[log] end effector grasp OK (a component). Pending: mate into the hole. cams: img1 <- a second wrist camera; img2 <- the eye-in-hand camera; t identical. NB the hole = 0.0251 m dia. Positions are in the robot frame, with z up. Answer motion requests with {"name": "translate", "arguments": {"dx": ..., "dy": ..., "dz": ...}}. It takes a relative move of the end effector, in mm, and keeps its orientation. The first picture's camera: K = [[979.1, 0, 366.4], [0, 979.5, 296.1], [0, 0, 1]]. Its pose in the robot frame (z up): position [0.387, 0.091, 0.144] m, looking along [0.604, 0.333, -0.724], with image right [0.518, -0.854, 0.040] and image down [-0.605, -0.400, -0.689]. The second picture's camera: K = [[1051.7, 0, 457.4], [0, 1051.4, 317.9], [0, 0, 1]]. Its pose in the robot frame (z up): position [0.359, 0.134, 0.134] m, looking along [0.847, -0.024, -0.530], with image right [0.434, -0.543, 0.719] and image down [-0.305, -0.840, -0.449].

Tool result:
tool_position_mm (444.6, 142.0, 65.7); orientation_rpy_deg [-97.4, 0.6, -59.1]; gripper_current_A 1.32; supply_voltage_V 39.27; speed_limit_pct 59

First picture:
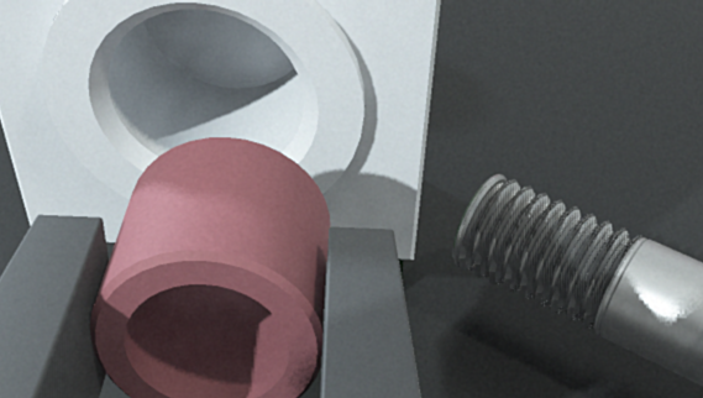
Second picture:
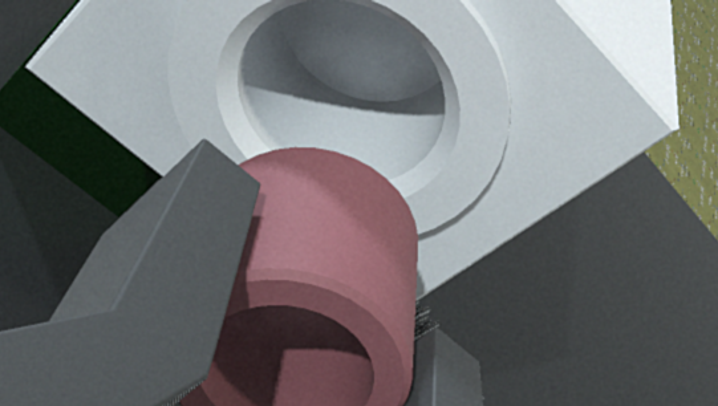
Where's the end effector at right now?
(444.6, 142.0, 65.7)
